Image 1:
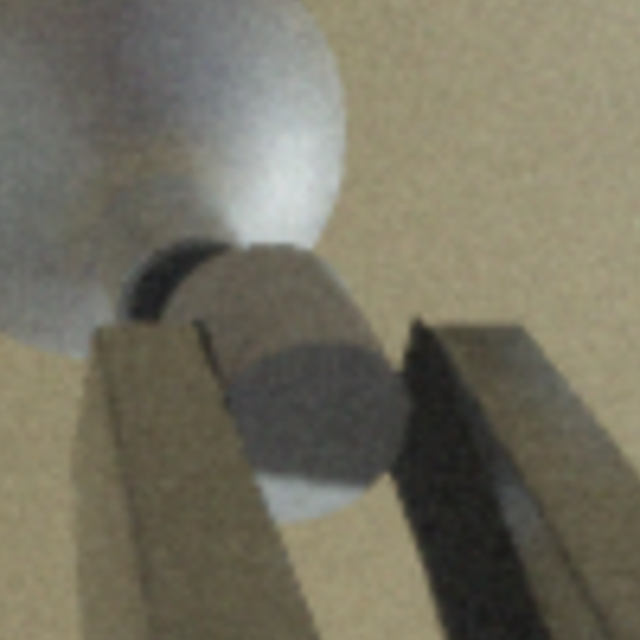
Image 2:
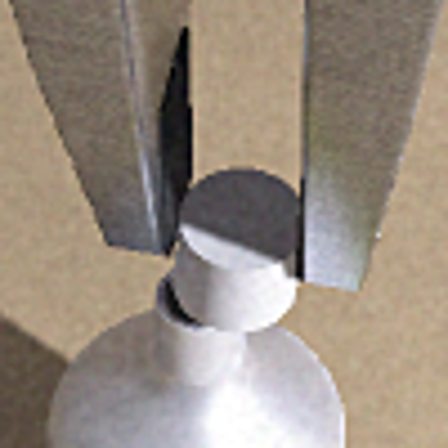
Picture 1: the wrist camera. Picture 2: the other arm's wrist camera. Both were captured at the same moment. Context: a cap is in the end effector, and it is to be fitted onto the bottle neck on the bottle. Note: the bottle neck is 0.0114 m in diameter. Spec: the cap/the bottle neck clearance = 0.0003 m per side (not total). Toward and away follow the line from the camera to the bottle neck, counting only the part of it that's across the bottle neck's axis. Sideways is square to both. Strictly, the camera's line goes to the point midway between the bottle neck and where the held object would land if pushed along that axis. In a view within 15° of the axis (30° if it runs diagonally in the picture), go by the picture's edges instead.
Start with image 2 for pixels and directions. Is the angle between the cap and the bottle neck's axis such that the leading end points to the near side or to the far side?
far side
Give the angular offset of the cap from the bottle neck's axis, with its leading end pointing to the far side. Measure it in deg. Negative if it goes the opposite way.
4
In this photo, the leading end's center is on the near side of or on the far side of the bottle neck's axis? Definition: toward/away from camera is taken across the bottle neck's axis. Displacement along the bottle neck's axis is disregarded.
near side
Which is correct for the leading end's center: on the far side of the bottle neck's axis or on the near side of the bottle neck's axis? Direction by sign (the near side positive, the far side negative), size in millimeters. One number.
0.8
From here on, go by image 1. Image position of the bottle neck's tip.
[190, 306]
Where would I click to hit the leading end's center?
[254, 329]
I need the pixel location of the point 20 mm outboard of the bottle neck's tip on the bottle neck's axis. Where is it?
[249, 446]
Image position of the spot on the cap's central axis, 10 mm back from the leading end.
[292, 405]
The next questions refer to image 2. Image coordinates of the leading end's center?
[234, 283]
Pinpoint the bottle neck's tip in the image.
[200, 294]
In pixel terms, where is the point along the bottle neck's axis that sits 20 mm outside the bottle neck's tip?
[204, 188]
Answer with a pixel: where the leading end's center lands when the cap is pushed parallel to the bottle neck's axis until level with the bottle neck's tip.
[233, 301]
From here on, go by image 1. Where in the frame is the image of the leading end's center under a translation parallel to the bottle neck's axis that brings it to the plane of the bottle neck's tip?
[243, 307]
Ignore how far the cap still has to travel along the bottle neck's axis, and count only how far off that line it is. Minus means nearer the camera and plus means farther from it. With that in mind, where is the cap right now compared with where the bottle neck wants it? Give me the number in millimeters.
+2.1 mm
